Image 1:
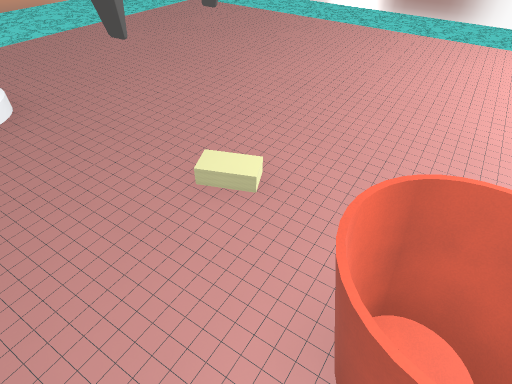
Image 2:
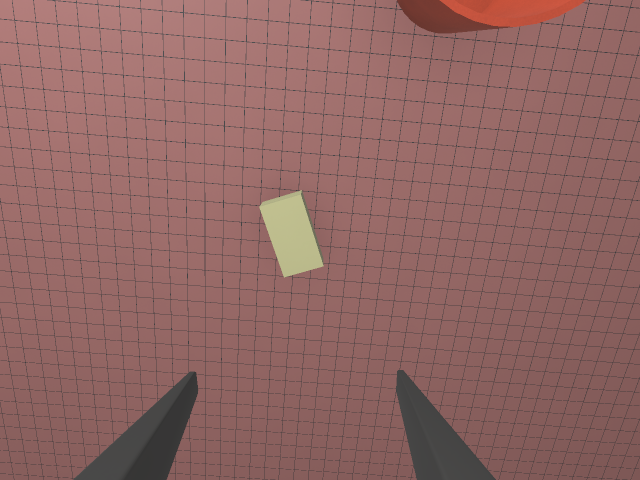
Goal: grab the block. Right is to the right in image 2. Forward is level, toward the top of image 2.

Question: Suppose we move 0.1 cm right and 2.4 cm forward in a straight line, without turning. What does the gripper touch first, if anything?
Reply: Nothing
